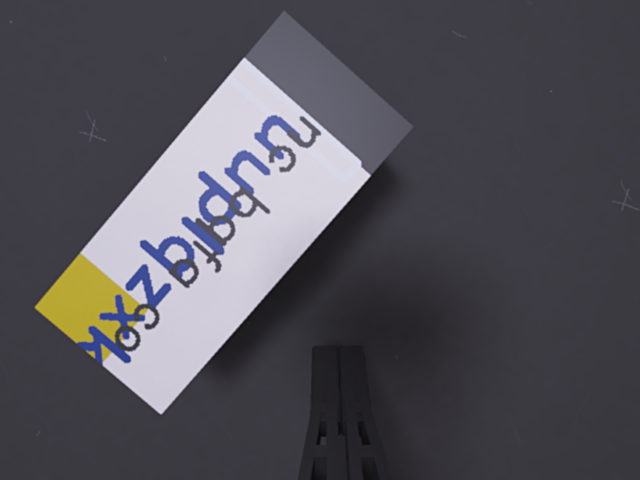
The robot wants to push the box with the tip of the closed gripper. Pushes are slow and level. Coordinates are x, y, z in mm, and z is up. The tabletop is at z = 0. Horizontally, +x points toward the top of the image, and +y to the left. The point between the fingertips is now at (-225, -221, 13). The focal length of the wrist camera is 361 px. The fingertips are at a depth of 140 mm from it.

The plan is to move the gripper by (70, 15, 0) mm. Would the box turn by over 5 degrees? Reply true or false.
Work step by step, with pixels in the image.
The push goes from (337, 353) to (298, 171).
In the image, it goes mostly up.
The center of mass is at (240, 219). Projected to the push's height, it's at (247, 219).
The push's line passes right of the center of mass.
Pushing up, right of the center of mass, turns it counterclockwise.
Answer: true
